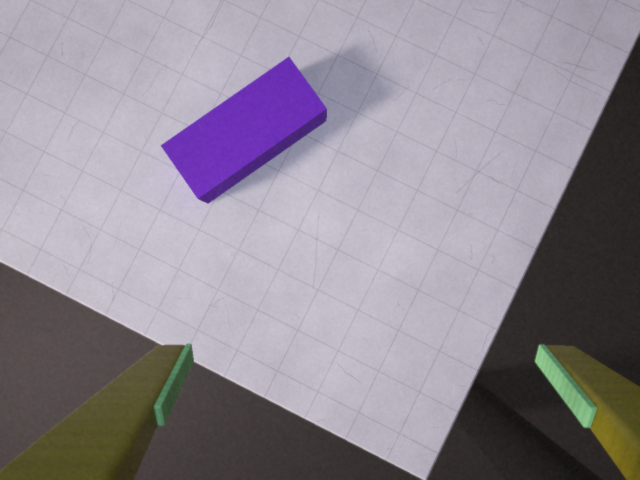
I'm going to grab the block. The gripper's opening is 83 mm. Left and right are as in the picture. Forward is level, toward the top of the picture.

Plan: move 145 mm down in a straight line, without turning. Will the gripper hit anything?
No.
